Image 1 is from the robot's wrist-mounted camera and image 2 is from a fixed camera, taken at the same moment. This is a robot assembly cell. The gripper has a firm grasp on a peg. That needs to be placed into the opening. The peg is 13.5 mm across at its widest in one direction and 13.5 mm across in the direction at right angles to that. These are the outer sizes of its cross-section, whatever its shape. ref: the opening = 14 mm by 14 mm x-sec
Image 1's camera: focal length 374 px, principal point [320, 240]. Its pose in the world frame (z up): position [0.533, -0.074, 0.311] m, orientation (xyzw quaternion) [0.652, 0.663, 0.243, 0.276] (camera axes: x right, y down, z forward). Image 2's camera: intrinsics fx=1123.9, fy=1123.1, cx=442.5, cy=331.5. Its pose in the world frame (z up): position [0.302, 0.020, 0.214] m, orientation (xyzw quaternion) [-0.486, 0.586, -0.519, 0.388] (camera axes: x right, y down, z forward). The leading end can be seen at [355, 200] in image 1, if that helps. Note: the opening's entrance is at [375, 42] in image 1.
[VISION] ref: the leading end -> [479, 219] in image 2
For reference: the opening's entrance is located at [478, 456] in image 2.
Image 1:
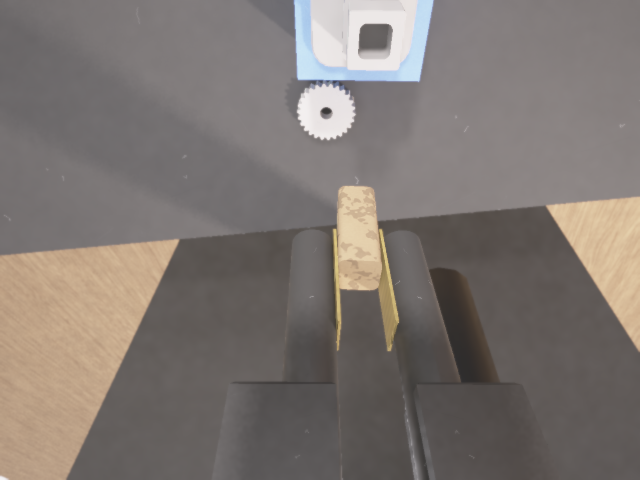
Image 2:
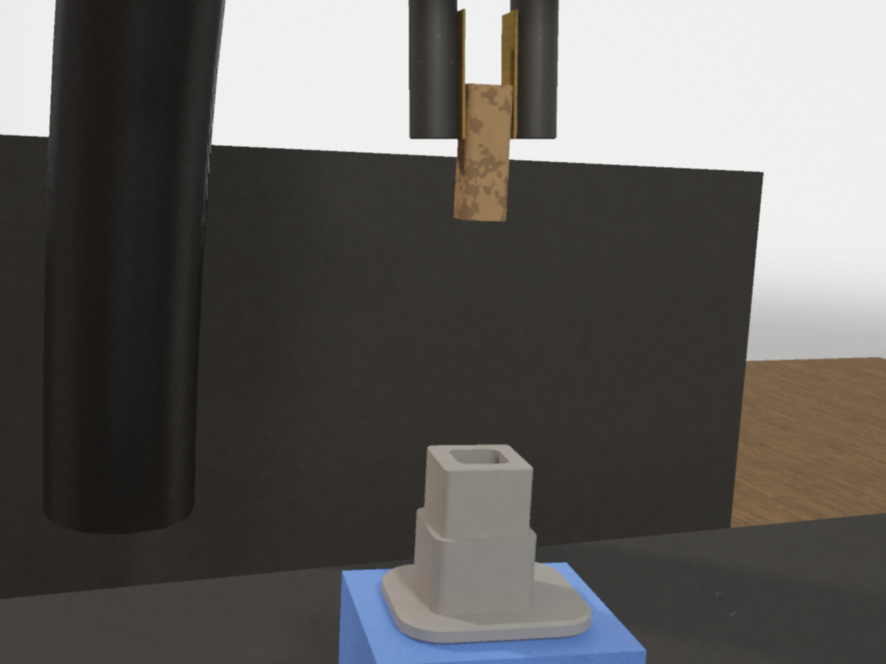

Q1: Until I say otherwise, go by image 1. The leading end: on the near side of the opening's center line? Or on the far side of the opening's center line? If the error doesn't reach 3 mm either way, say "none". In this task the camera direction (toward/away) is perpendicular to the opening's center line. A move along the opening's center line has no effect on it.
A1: far side
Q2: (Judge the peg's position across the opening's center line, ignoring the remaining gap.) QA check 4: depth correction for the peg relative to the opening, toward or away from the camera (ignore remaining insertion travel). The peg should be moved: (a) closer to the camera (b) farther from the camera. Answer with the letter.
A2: a
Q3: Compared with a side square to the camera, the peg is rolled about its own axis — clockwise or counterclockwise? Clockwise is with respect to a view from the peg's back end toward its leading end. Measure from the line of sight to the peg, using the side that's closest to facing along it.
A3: clockwise
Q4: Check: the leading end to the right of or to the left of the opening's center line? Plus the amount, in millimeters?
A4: left, 13.8 mm
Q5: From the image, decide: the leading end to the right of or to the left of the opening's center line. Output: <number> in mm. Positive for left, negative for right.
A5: 13.8
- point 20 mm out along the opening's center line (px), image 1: [378, 57]
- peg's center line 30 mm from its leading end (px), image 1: [357, 256]
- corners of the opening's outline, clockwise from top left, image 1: [359, 23], [393, 23], [389, 59], [357, 59]
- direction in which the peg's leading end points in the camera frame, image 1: [0.04, -0.68, 0.73]
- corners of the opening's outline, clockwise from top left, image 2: [447, 449], [497, 449], [511, 463], [459, 464]
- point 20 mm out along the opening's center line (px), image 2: [483, 382]
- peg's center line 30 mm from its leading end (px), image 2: [484, 114]
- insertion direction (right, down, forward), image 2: [-0.05, 0.99, 0.16]
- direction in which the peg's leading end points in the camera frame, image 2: [-0.05, 0.99, 0.16]
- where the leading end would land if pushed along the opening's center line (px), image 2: [468, 420]
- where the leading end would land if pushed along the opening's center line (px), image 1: [352, 128]
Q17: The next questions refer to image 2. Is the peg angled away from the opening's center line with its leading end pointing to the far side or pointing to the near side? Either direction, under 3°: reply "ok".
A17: ok
